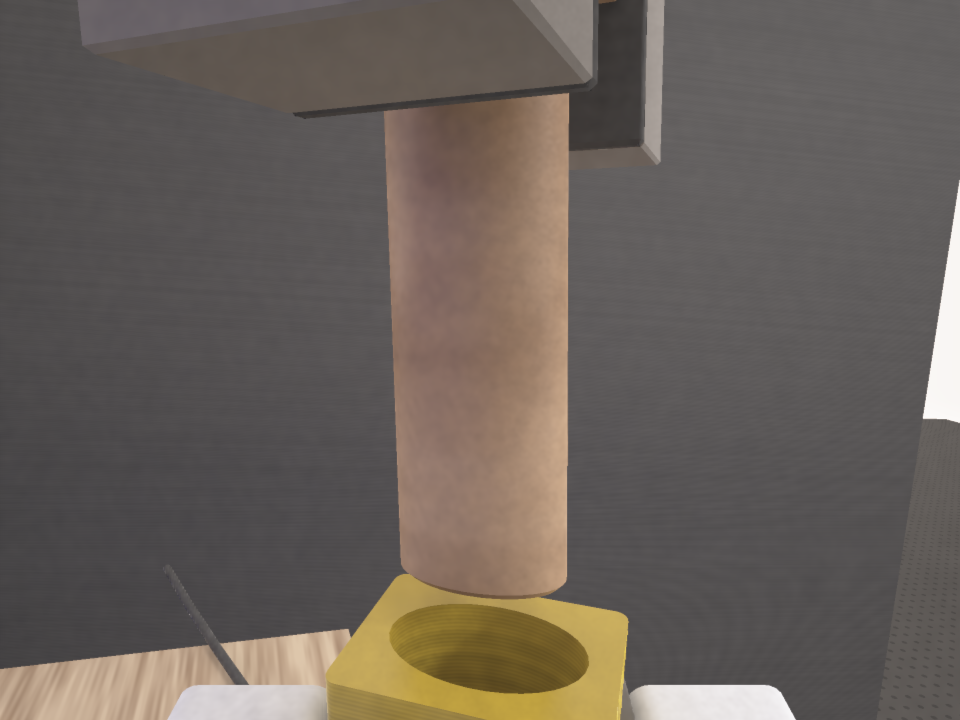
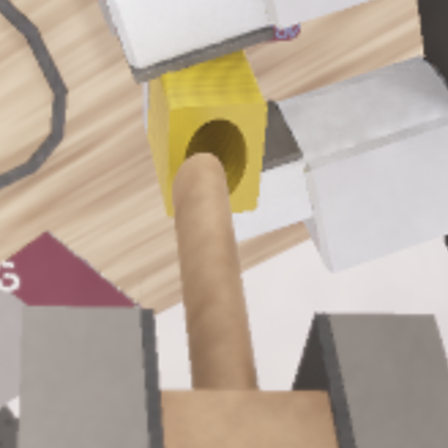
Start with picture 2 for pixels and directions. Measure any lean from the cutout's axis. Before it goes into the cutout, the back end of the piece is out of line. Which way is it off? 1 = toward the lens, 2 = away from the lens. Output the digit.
2
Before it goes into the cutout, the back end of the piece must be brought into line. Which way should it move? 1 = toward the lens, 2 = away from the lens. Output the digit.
1
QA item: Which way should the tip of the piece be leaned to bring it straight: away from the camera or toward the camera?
The tip should be leaned 2° away from the camera.
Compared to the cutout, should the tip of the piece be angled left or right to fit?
Left.
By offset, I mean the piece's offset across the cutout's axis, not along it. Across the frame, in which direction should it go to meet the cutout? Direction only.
right
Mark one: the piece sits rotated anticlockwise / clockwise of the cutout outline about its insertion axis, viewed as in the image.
clockwise
